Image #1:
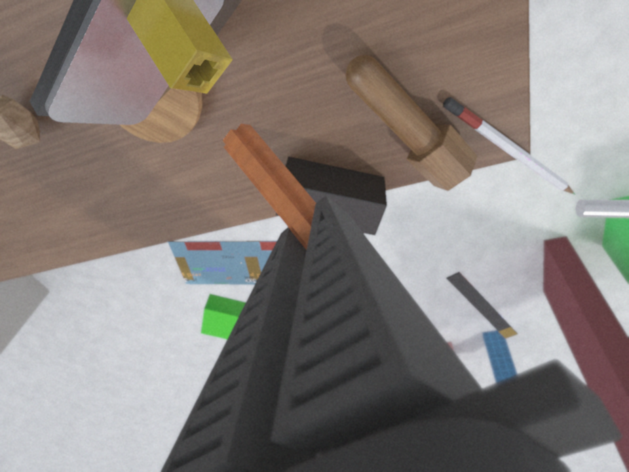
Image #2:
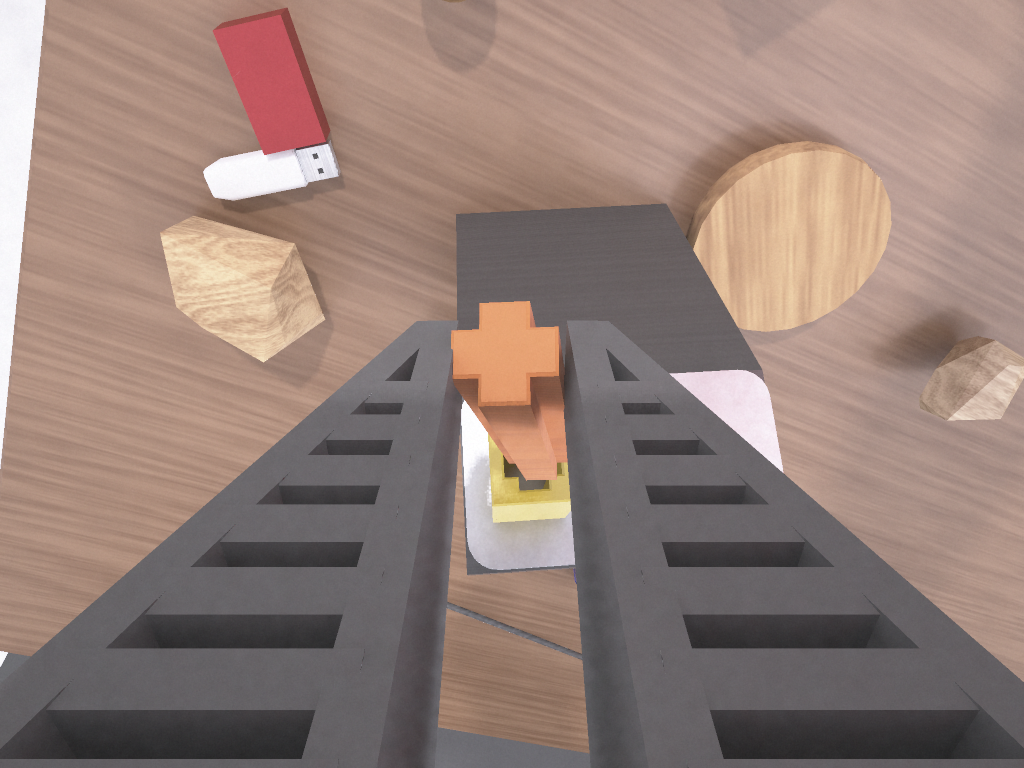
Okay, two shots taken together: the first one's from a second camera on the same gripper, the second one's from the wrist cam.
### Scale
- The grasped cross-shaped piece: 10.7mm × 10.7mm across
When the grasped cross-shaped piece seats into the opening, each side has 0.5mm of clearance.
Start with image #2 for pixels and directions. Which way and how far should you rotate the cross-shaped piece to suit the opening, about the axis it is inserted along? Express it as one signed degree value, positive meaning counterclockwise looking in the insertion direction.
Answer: +4.1°
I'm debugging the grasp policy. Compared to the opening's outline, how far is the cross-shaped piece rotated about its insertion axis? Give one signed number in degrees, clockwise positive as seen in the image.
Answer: 4.1°
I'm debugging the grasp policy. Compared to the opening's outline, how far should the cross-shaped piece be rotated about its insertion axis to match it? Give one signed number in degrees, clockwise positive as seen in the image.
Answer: -4.1°
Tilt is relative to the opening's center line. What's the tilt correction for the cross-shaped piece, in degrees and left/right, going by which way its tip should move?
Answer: 7.5° left
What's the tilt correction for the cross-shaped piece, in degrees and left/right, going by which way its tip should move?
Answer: 7.5° left
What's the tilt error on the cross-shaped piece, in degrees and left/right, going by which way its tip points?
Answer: 7.5° right
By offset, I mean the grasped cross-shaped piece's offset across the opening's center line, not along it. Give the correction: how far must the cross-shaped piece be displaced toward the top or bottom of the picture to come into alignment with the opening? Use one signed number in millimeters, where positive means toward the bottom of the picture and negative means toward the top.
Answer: -3 mm
